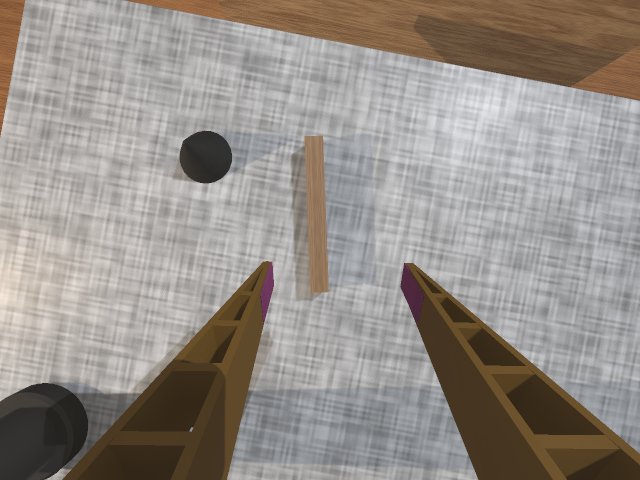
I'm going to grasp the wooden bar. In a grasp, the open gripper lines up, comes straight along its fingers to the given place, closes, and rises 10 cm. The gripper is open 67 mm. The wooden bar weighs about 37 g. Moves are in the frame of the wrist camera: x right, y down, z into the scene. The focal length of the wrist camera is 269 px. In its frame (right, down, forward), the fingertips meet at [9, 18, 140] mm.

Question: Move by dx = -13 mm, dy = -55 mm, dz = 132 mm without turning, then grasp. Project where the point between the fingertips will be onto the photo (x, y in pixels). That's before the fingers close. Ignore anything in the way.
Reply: [315, 203]

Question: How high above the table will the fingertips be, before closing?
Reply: 9 mm

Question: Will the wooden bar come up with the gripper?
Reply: Yes

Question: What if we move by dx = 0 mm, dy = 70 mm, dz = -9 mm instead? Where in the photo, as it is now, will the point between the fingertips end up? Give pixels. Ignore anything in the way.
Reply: [338, 419]

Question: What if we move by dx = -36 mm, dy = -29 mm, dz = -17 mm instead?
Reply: [261, 216]

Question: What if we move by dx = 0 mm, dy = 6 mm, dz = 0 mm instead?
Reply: [337, 285]

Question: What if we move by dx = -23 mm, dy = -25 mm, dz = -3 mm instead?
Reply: [292, 226]
